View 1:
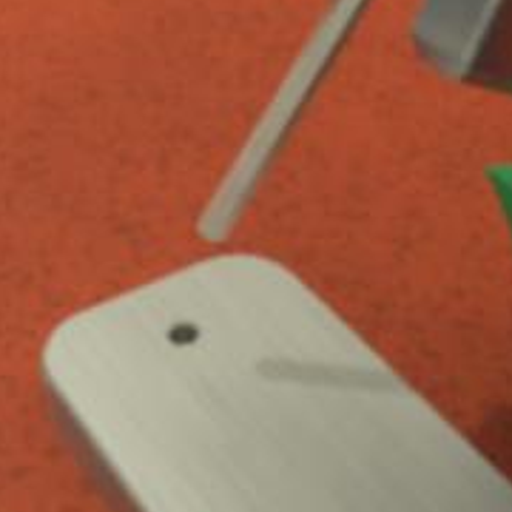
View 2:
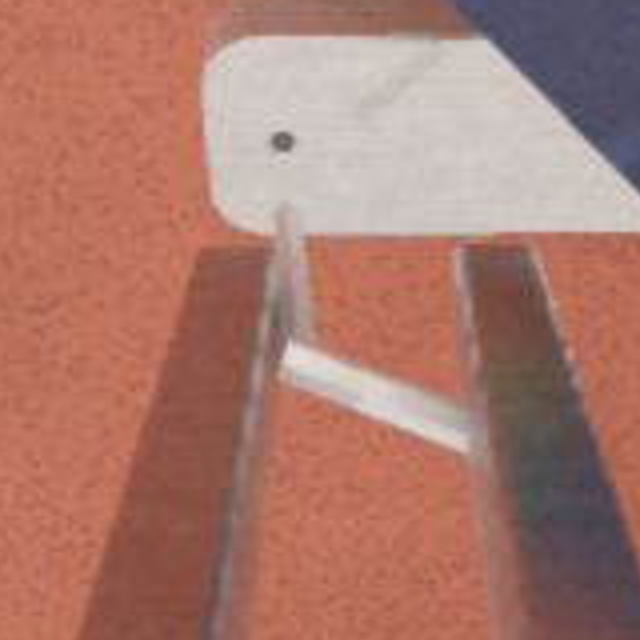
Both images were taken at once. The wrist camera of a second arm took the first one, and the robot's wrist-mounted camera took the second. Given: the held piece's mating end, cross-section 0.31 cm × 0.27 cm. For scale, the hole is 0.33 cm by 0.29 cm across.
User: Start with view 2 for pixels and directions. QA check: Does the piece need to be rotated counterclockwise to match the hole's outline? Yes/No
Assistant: Yes
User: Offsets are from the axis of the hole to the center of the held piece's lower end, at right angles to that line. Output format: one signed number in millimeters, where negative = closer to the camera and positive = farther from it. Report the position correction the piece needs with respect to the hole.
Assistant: 3
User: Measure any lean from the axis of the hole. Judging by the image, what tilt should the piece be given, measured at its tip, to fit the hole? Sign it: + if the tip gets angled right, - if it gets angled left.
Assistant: 1.9°
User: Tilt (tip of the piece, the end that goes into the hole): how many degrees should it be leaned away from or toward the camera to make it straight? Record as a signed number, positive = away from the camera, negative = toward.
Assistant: -33.5°
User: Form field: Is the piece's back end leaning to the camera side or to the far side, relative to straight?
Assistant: The back end leans 33.5° to the camera side.
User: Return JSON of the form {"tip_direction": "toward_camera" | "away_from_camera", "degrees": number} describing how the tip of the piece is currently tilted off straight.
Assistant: {"tip_direction": "away_from_camera", "degrees": 33.5}
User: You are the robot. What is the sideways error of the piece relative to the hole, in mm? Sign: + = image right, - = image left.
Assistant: +1 mm
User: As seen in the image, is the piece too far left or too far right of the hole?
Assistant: Too far right
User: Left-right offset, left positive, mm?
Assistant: -1 mm
